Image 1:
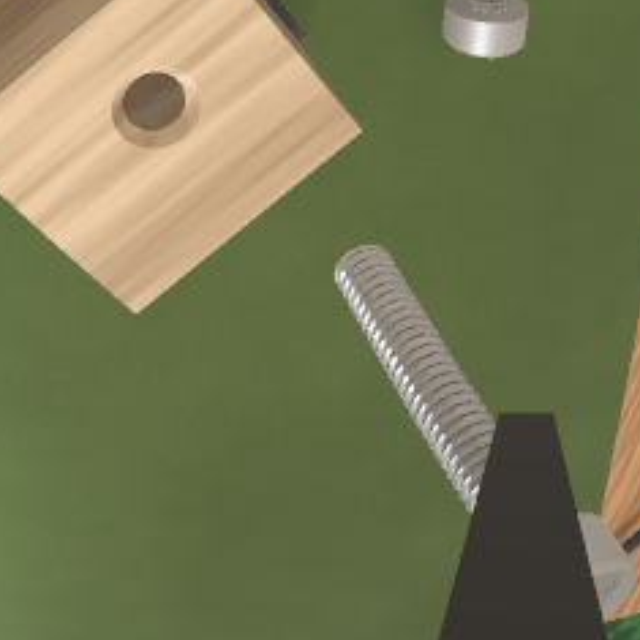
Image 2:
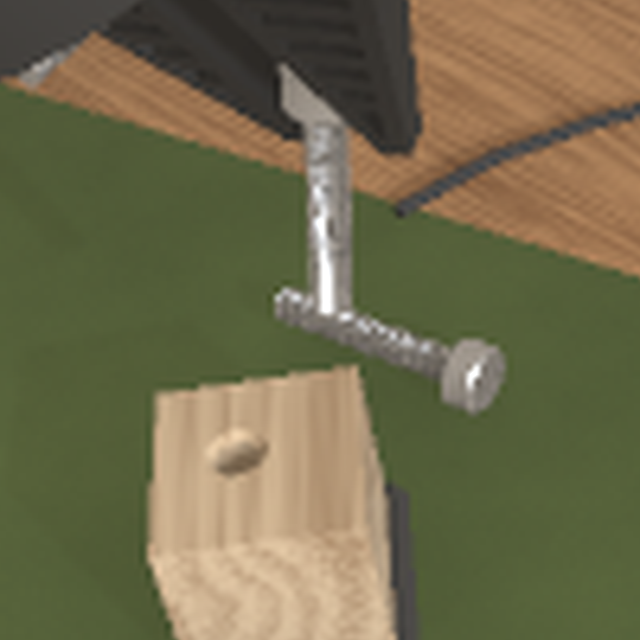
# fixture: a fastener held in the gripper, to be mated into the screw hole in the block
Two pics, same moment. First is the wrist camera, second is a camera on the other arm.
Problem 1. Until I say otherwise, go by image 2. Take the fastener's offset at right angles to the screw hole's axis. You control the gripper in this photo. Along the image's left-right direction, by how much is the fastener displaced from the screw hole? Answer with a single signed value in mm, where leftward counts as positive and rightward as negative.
-18.3 mm

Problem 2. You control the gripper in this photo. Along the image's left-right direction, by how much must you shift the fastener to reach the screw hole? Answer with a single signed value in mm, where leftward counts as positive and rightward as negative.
+18.3 mm

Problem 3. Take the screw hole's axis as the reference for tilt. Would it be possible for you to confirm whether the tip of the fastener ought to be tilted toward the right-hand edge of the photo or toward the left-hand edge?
It ought to be tilted toward the right-hand edge.

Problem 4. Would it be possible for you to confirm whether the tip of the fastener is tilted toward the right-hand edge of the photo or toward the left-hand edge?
It is tilted toward the left-hand edge.

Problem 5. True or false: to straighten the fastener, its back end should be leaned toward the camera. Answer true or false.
false

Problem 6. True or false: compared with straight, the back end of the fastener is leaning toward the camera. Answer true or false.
true

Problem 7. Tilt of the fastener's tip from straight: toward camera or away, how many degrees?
Away, 4°

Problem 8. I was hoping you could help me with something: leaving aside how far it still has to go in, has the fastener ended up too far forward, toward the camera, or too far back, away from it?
back

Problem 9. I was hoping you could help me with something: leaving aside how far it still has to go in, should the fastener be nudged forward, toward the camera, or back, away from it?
forward

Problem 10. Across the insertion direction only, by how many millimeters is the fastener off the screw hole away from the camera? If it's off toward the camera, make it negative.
+3.9 mm
